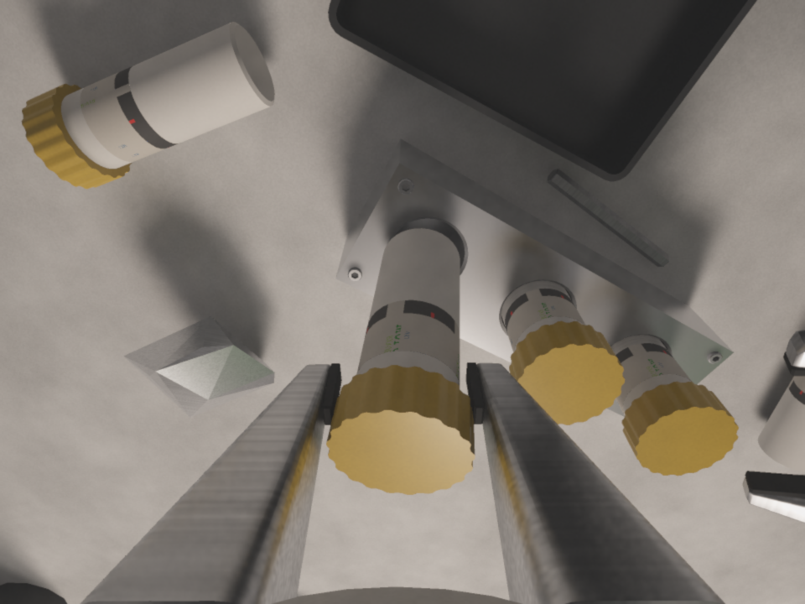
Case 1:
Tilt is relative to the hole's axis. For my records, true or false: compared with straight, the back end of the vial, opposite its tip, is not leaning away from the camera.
False
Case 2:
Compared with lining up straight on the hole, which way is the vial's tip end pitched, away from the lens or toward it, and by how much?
Toward the lens, 8.4°
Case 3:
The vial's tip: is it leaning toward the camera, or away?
toward
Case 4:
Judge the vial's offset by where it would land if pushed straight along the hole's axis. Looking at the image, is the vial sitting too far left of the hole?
Yes
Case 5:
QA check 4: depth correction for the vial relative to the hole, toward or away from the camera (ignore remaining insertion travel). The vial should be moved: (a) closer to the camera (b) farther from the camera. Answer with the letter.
b
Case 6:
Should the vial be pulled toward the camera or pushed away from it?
pushed
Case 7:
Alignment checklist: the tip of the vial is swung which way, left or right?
right
